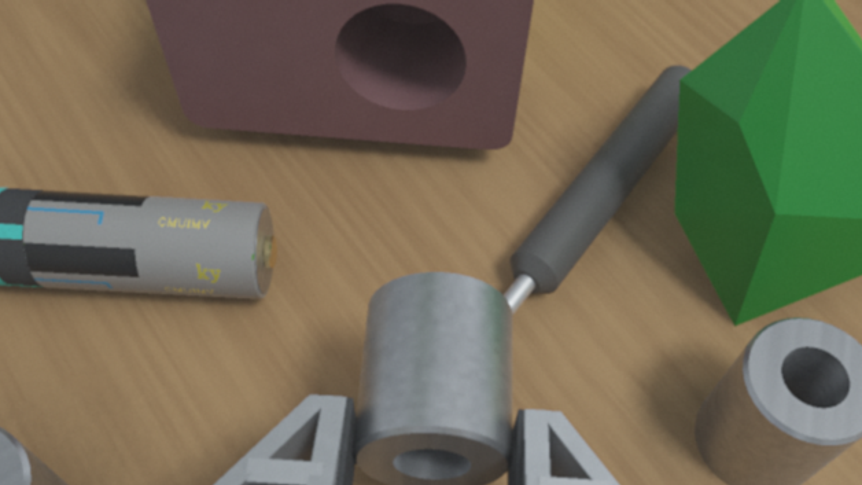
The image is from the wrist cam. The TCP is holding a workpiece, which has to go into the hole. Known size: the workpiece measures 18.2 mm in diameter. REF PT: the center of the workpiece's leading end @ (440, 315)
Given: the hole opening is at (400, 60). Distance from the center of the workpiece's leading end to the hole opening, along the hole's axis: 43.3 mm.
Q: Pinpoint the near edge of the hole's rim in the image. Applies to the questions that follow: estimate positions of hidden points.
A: (403, 4)
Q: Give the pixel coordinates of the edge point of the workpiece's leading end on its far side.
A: (434, 352)
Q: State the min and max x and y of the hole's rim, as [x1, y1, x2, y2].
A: [334, 3, 466, 109]
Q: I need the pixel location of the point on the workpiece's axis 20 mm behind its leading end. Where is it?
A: (432, 463)
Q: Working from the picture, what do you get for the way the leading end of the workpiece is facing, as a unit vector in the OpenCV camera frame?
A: [0.03, -0.87, 0.49]
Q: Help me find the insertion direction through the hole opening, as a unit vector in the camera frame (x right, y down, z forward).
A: [0.05, -0.89, 0.46]
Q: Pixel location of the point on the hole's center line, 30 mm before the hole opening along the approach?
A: (381, 221)
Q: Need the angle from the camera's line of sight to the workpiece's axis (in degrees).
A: 57°
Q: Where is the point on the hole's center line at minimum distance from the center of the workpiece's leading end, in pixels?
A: (371, 307)
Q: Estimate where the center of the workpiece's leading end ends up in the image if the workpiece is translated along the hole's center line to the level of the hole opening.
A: (457, 68)
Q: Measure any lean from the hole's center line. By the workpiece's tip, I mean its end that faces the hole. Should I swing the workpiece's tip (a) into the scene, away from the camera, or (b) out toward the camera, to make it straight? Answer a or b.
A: b
